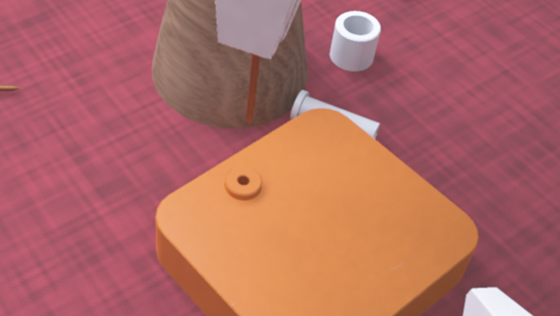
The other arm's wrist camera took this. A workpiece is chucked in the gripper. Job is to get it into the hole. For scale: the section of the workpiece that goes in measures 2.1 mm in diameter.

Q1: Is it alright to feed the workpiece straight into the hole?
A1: Yes. It's lined up and straight, so push it straight in.
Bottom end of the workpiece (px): [248, 124]
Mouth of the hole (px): [243, 180]
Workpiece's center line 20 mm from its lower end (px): [254, 69]
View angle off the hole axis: 39°
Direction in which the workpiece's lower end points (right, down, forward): [-0.03, 0.66, 0.75]
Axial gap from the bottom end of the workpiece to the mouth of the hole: 23.2 mm
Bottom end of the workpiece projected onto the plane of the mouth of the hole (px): [243, 179]
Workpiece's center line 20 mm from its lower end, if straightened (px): [254, 69]
